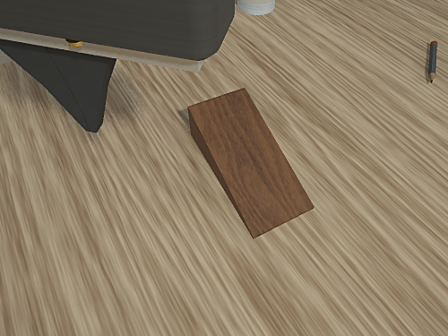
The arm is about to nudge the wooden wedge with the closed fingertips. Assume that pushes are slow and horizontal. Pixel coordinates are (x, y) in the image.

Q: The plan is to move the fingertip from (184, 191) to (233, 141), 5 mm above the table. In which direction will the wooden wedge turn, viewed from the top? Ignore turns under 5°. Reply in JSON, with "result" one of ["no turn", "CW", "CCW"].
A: {"result": "CW"}
